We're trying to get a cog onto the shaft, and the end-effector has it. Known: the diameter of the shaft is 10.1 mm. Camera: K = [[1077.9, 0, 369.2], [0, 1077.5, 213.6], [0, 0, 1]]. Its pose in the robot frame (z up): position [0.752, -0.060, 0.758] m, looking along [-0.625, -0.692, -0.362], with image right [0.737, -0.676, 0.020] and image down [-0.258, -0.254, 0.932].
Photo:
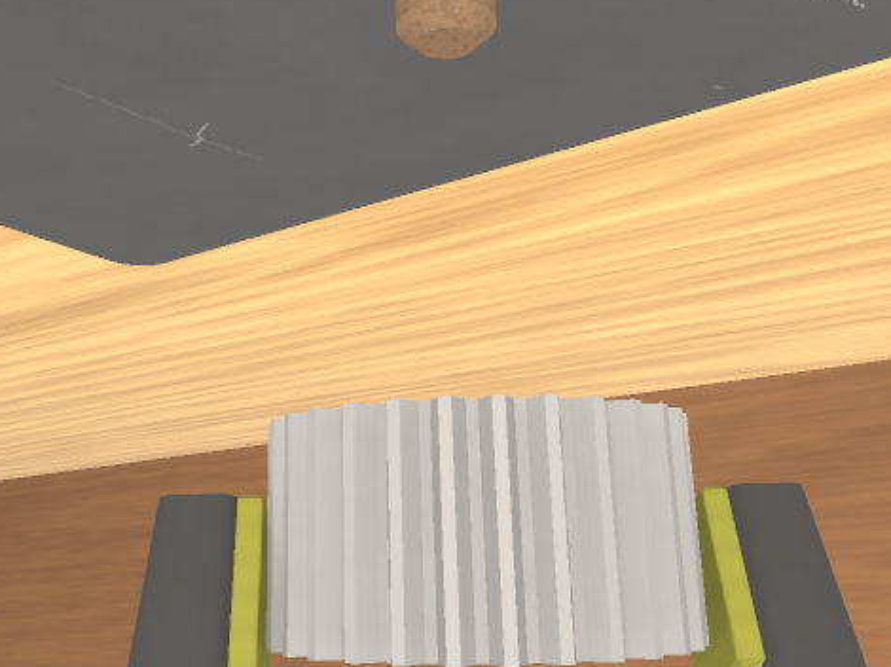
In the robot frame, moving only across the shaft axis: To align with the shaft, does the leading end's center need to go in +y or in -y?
+y

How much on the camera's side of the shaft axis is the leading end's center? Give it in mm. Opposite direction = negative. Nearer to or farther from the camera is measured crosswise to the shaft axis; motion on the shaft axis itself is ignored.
-1

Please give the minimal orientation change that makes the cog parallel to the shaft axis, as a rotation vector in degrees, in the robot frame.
[-3, 3, 0]

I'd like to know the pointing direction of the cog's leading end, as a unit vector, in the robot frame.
[0.05, 0.05, -1.00]

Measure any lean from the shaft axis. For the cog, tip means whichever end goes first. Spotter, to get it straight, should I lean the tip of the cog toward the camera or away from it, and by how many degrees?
Away from the camera, 3.9°

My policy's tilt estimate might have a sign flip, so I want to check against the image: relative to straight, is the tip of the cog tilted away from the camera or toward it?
The tip is tilted toward the camera.

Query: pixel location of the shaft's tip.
(447, 43)

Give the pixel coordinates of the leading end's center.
(474, 422)

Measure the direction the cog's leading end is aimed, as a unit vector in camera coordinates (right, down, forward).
[-0.01, -0.96, 0.30]

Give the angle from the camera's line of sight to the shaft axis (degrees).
60.0°

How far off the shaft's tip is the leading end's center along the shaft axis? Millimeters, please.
37 mm

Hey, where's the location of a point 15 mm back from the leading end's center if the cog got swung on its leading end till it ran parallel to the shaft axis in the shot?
(484, 605)

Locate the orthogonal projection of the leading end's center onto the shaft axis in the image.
(467, 421)

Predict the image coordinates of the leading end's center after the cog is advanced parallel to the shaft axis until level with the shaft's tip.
(453, 47)

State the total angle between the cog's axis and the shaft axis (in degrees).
4.0°

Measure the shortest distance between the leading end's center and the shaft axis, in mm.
1 mm
